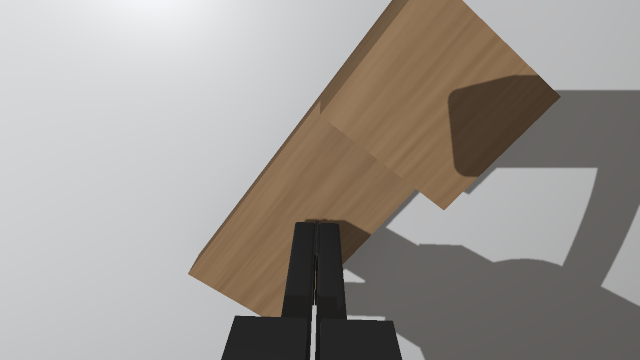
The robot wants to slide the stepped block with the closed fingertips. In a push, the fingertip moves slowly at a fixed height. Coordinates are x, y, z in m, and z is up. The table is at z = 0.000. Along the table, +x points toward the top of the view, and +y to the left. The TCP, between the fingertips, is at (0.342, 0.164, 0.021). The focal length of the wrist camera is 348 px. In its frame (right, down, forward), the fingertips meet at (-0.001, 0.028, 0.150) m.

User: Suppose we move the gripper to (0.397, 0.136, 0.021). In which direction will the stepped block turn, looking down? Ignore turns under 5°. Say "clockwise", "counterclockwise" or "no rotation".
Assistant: no rotation

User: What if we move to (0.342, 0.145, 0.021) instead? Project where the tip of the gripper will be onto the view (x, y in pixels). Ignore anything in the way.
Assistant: (359, 245)

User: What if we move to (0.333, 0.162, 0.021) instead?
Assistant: (319, 263)

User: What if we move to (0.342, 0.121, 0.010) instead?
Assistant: (411, 231)

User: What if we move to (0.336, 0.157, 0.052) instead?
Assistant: (334, 310)

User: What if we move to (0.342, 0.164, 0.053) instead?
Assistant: (314, 297)

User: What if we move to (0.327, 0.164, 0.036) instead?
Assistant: (315, 296)
